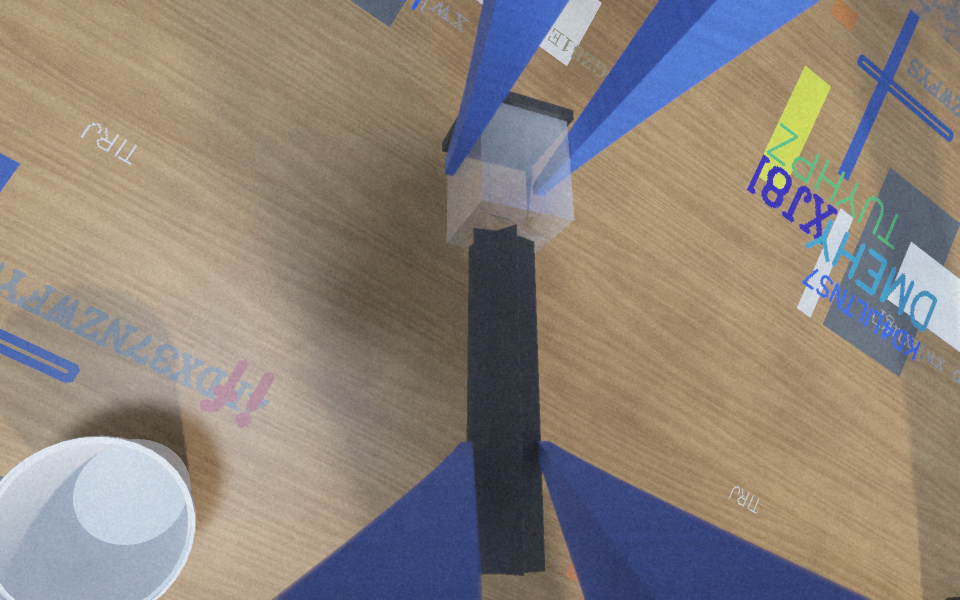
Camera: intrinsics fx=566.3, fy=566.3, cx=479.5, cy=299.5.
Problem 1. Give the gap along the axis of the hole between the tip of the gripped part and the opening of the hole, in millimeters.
2.9 mm
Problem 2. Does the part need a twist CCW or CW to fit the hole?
It needs a 16° twist CW.
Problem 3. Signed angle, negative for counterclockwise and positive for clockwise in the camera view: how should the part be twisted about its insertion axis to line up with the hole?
16°
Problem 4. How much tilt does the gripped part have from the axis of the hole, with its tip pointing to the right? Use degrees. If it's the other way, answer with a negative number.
1
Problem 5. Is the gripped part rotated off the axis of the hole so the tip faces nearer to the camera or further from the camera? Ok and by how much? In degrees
Nearer, 1°
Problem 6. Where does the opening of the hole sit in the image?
(508, 232)
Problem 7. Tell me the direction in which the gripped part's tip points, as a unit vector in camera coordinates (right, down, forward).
[0.00, -0.94, 0.35]
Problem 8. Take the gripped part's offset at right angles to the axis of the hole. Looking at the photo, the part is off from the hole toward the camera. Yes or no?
Yes
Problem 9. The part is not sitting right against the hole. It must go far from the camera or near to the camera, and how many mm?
Far from the camera, by 1.4 mm.
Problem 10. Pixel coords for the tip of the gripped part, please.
(499, 239)
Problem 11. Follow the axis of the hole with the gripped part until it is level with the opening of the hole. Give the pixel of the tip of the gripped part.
(499, 230)
